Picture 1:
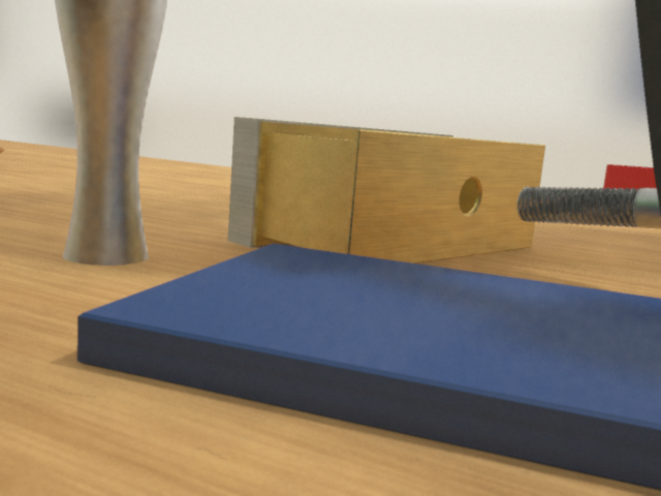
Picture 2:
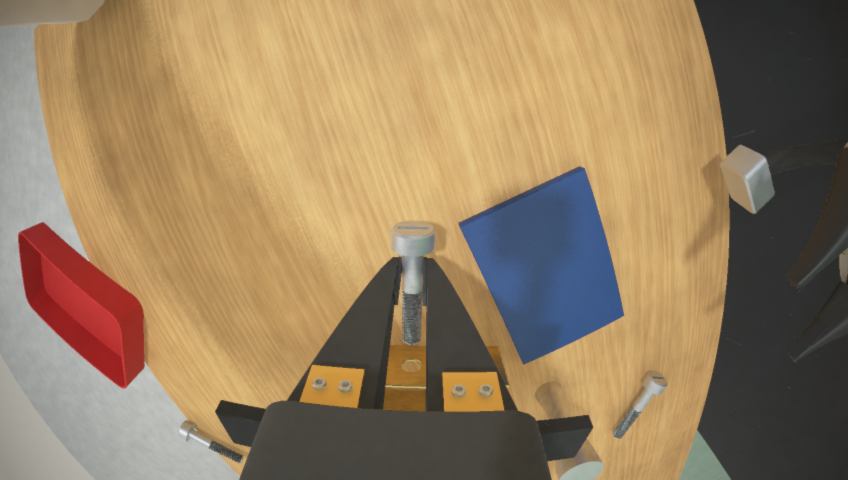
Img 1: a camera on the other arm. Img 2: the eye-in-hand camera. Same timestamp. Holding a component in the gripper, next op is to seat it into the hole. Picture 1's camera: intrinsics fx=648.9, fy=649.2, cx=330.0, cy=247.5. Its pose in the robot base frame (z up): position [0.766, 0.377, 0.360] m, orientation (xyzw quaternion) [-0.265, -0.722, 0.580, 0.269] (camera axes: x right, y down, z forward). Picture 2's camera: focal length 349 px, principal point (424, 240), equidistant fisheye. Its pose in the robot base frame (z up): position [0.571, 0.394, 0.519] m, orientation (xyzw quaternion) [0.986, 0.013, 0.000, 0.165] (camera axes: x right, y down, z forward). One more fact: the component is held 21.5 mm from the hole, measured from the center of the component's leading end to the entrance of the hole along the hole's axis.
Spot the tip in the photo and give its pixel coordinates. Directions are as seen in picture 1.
(525, 204)
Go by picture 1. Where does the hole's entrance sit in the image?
(470, 196)
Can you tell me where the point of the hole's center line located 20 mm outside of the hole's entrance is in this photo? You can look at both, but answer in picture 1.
(520, 204)
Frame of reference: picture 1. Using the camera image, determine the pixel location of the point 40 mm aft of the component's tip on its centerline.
(650, 208)
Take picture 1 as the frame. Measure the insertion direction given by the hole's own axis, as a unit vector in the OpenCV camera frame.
[-0.69, -0.19, 0.70]
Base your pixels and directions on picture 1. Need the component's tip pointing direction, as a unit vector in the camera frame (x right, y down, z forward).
[-0.70, -0.08, 0.71]
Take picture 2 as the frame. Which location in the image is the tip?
(411, 338)
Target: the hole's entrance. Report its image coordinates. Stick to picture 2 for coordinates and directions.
(411, 365)
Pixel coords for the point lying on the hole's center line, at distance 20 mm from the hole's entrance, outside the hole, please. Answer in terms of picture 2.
(411, 340)
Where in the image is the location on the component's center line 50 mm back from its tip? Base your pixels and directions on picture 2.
(412, 269)
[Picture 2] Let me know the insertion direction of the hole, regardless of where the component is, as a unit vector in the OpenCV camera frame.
[-0.03, 0.95, 0.32]
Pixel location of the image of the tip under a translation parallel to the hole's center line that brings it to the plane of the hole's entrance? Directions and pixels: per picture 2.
(411, 365)
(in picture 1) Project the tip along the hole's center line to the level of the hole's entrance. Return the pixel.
(471, 195)
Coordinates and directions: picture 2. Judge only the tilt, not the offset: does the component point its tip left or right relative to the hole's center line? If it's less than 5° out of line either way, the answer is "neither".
neither
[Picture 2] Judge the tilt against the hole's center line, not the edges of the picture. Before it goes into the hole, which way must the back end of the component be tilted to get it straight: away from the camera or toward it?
The back end must be tilted 6.3° away from the camera.
